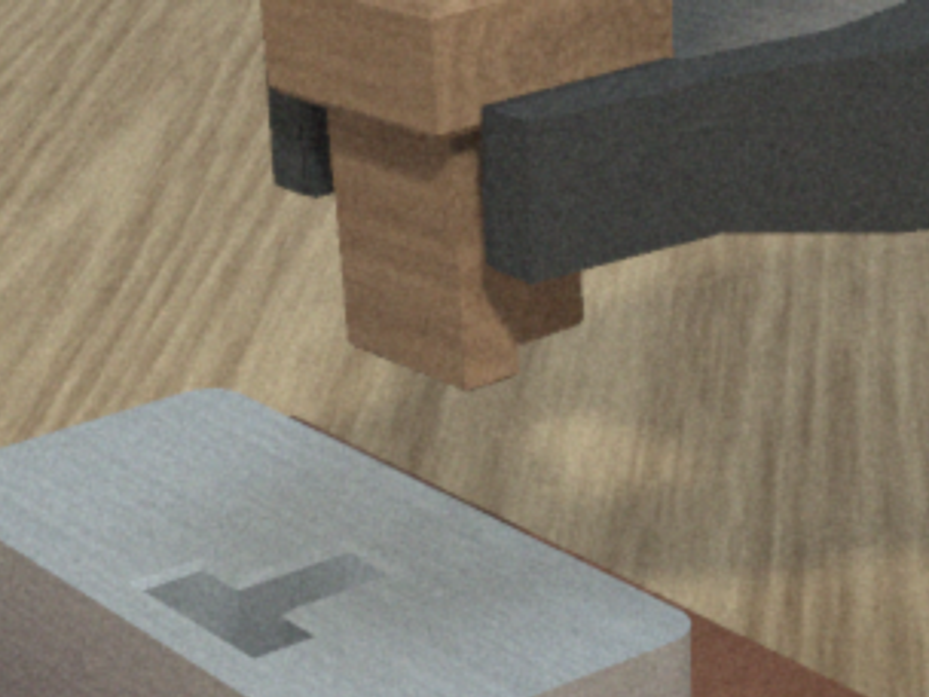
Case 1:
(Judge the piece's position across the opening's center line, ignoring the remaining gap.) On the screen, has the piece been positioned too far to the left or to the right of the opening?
It has been positioned too far to the right.
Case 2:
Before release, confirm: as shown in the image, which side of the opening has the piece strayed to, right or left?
Right
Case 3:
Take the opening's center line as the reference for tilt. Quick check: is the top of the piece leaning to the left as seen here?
Yes.
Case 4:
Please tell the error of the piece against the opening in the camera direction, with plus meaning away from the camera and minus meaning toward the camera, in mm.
+19.4 mm
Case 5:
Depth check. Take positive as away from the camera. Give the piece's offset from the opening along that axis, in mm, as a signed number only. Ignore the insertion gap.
+19.4
